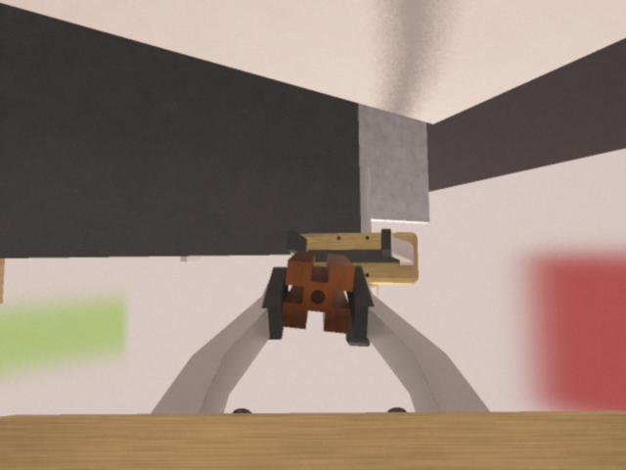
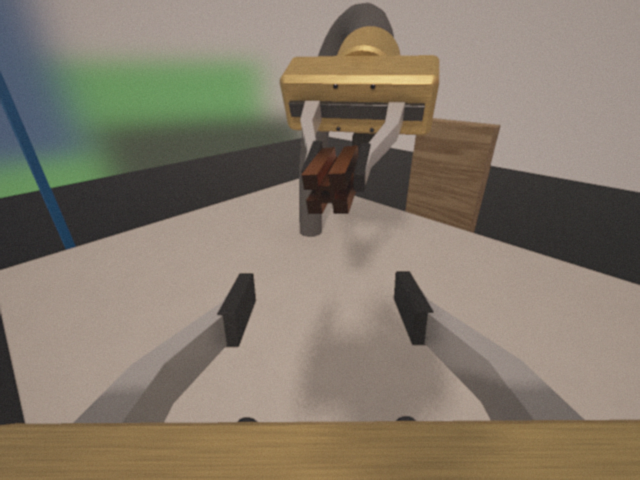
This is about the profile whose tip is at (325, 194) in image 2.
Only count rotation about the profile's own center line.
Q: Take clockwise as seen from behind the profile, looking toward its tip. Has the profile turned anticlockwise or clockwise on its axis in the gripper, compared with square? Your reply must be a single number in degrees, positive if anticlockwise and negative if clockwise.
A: -7

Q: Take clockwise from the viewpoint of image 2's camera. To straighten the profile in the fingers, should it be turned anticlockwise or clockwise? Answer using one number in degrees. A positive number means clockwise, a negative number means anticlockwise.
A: 7

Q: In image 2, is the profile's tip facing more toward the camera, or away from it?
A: toward

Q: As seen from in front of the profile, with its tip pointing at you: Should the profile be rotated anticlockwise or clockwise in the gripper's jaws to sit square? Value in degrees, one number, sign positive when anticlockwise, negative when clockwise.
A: -7

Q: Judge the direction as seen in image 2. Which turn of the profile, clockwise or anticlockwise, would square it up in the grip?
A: clockwise
